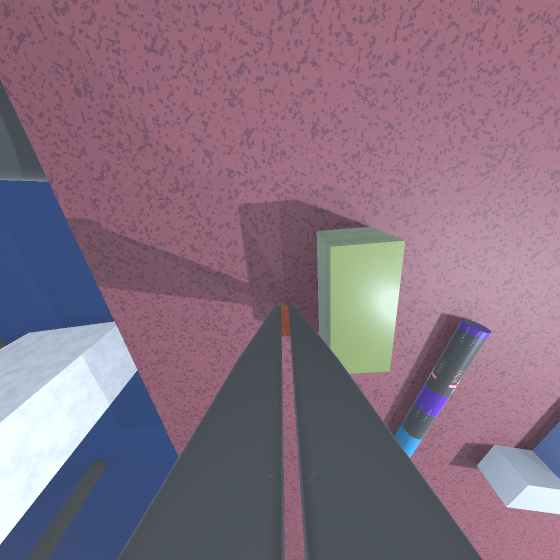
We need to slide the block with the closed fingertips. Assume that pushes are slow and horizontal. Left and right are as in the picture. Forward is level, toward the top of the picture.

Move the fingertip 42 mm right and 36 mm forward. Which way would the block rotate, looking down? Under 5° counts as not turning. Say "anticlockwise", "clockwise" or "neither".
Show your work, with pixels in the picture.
The push goes from (284, 309) to (356, 254).
In the picture, it goes mostly right.
The center of mass is at (351, 298). Projected to the push's height, it's at (345, 288).
The push's line passes above the center of mass.
Pushing right, above the center of mass, turns it clockwise.
Answer: clockwise
